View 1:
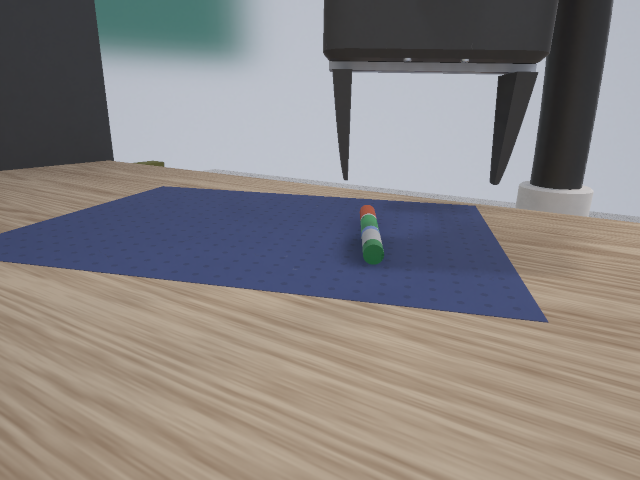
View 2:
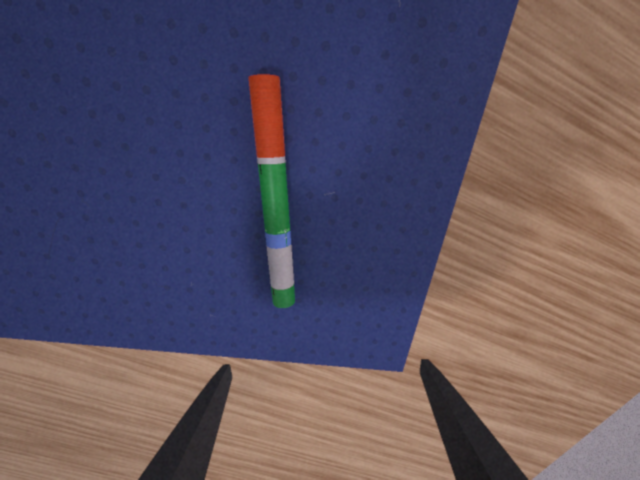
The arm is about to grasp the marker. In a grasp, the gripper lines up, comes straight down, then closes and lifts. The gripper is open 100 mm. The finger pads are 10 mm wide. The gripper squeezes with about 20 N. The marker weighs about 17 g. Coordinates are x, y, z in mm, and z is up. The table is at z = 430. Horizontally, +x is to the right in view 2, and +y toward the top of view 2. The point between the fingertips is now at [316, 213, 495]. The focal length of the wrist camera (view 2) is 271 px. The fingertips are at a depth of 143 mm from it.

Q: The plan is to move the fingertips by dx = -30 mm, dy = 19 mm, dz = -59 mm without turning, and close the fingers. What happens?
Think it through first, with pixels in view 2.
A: Open fingertips: [210, 282] and [351, 277]
Their height above the table: 6 mm
Way in: clear.
The fingers overlap it by 10 mm from their tips.
Width at the pads: 15 mm
Once gripped, the pads press on it head-on.
Weight: about 17 g
Center of mass: [275, 206], 54 mm horizontally from the middle of where it's gripped
The pads can hold that.
Answer: It's held firmly, and lifts cleanly.
